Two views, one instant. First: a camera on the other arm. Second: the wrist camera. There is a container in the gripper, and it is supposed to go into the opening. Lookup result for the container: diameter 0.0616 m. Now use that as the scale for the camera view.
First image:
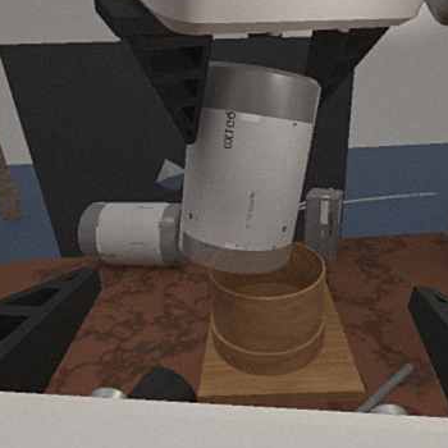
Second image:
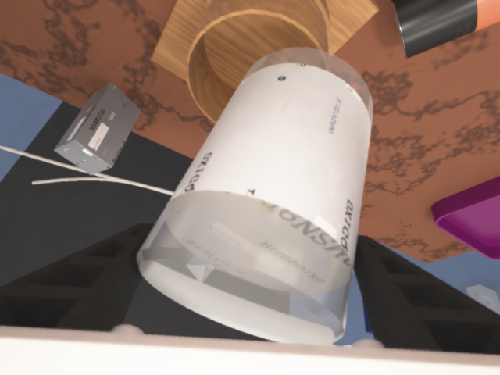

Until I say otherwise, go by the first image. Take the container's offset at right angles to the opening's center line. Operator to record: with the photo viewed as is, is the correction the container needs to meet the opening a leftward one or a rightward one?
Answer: Rightward
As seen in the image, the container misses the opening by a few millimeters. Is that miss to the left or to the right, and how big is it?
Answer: To the left, 19 mm
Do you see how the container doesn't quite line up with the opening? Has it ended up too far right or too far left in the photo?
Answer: It's ended up too far left.
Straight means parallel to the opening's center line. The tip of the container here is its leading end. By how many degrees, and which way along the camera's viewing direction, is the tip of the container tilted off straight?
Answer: 6.0° toward the camera
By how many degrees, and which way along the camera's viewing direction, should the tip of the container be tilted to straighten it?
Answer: 6.0° away from the camera
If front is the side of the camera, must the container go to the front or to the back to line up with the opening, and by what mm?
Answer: To the back, 14 mm.
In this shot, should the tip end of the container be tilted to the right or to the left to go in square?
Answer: It should be tilted to the right.
